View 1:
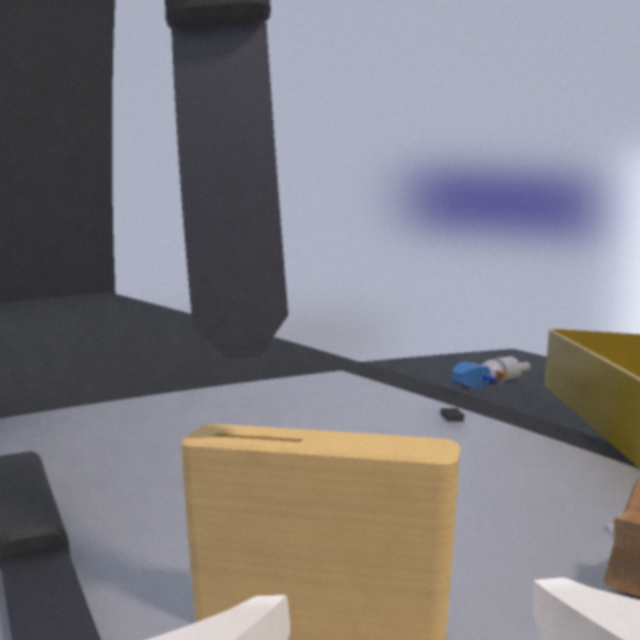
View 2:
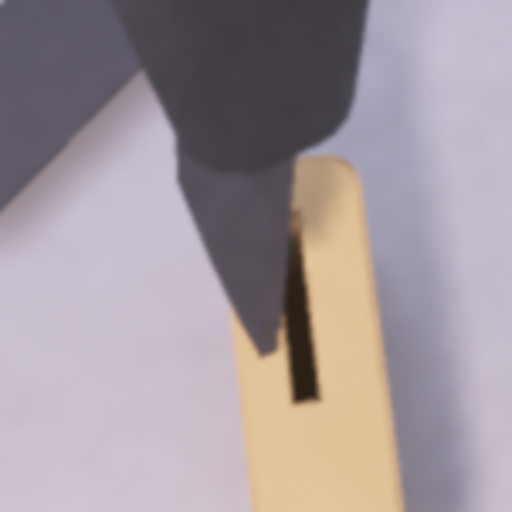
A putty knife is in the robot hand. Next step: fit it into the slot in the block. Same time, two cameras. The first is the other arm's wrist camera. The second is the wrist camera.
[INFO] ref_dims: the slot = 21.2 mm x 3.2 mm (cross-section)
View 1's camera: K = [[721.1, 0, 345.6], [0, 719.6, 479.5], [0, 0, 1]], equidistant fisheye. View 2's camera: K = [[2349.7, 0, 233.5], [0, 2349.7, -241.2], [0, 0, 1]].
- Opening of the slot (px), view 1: (256, 436)
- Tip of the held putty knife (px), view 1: (244, 357)
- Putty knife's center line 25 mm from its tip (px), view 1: (233, 238)
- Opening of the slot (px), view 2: (295, 305)
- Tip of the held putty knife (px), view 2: (226, 286)
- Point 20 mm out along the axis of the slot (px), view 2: (292, 275)
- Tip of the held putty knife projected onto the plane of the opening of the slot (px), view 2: (234, 313)
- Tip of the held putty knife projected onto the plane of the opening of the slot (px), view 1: (246, 445)

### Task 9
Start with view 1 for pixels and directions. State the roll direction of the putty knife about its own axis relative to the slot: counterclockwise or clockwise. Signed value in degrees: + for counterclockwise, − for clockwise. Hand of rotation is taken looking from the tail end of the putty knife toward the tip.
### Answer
19

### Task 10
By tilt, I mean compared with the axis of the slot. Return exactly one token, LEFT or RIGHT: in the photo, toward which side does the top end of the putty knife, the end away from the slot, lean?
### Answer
LEFT

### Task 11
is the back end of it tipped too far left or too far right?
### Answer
left

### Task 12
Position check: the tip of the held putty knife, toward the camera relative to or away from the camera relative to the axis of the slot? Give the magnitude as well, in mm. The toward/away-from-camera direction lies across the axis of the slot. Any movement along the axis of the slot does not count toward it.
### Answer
Toward, 6.5 mm

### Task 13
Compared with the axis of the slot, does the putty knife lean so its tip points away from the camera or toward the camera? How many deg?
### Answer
Toward, 5°

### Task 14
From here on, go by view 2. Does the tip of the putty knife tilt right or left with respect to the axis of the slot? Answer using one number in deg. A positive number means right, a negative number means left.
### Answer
-3
